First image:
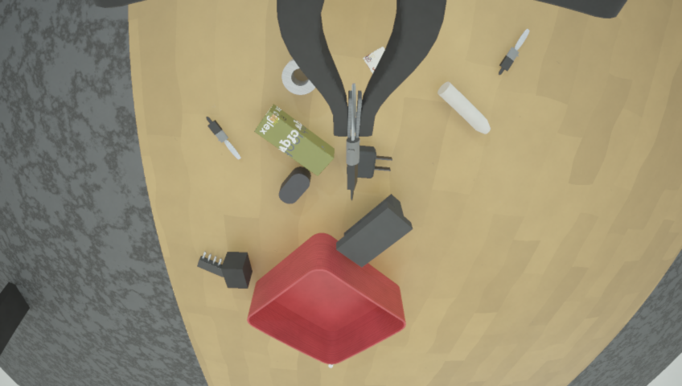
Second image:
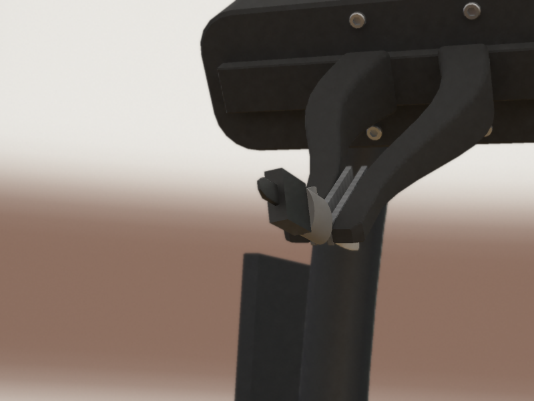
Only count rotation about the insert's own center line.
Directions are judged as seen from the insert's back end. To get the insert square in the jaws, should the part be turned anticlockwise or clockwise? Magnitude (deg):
Anticlockwise, 11°
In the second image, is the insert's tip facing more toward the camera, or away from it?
Toward
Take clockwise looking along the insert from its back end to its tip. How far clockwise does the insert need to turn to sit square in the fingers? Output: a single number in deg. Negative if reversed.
-11
